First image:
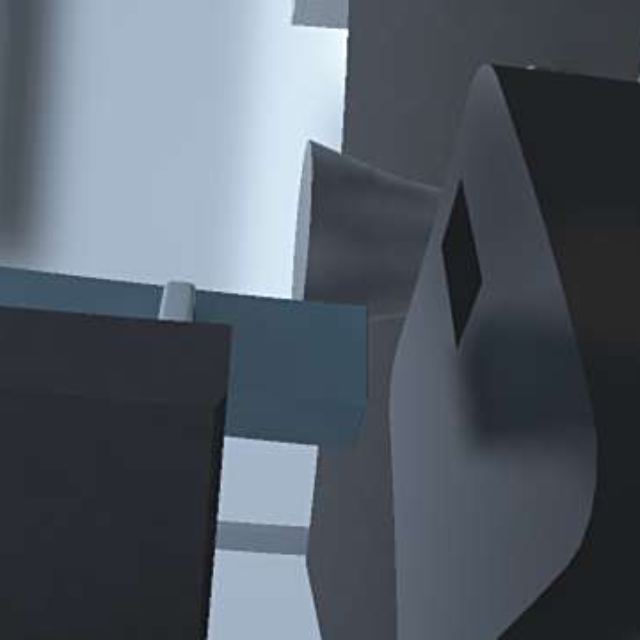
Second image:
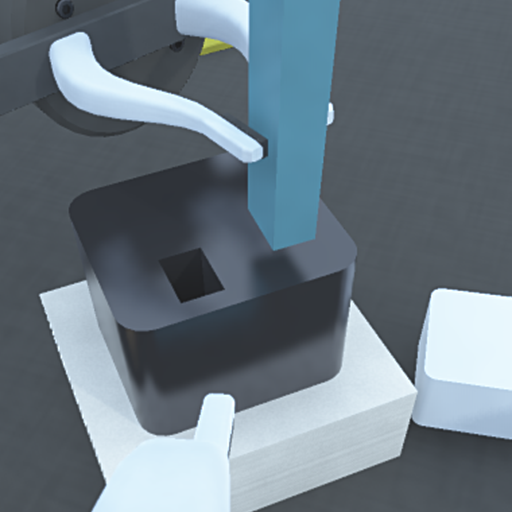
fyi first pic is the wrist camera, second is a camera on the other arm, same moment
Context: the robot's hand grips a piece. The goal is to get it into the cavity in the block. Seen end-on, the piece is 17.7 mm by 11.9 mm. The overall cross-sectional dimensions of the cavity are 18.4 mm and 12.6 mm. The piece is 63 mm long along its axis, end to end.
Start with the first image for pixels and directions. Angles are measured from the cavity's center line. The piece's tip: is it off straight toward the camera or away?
Toward, by 2°.
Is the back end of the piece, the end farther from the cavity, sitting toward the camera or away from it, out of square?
Away from it
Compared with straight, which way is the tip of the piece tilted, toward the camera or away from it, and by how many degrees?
Toward the camera, 2°
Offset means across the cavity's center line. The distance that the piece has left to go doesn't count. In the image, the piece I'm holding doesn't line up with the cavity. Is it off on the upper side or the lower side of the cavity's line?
lower
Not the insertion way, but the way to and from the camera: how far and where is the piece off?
20.4 mm too far from the camera
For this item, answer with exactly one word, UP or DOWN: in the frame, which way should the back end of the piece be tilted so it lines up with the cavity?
DOWN
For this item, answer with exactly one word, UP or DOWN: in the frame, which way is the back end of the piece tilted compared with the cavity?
UP
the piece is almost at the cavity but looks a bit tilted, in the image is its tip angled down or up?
its tip is angled down.
